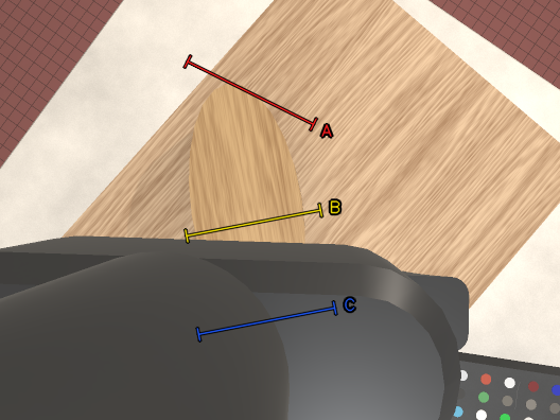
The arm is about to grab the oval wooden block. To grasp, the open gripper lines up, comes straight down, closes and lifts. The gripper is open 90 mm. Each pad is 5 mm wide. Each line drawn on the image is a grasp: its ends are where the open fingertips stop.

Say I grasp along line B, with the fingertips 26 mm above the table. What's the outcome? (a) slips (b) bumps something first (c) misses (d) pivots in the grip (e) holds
e
